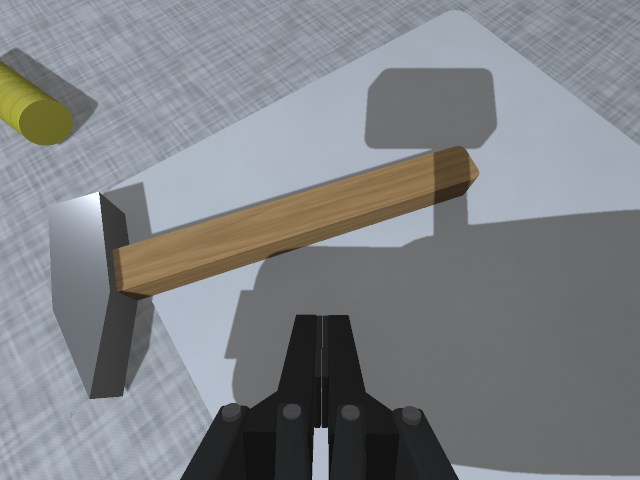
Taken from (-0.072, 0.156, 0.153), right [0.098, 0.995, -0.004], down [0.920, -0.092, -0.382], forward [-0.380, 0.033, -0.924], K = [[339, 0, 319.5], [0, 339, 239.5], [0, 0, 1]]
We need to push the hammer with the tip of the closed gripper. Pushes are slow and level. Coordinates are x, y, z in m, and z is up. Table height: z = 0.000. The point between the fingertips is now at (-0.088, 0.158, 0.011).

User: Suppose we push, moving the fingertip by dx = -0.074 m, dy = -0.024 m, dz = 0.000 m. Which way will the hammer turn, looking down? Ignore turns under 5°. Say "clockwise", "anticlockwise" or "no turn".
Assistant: anticlockwise

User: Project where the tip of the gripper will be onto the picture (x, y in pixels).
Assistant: (257, 184)

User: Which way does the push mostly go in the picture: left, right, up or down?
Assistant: up
